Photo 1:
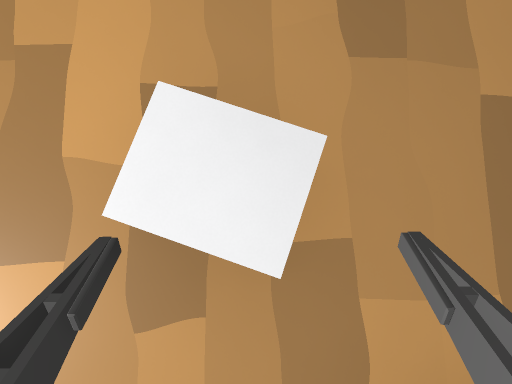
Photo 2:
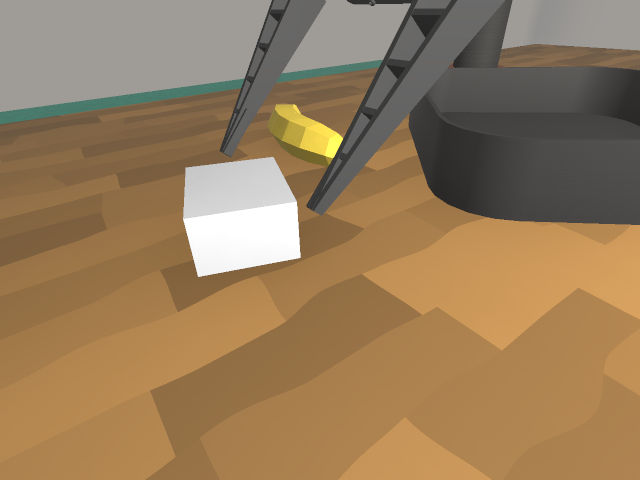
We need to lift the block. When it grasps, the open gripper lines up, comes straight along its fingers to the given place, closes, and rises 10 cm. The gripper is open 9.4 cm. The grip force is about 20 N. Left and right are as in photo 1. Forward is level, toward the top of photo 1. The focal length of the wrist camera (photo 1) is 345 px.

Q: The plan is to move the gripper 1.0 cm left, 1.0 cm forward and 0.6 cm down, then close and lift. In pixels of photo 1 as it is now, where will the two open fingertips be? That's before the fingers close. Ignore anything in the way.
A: (102, 215) and (363, 210)

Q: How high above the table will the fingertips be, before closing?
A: 1.7 cm

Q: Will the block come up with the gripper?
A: Yes.

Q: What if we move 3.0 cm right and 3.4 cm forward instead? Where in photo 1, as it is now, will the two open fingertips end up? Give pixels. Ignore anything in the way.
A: (211, 147) and (478, 142)

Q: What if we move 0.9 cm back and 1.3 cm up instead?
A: (100, 273) and (417, 267)
